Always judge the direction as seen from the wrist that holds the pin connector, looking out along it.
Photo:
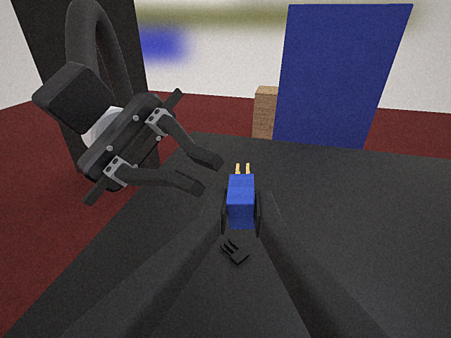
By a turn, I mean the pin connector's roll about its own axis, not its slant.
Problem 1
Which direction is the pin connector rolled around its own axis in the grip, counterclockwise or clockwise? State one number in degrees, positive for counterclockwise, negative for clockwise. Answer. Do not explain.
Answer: 6
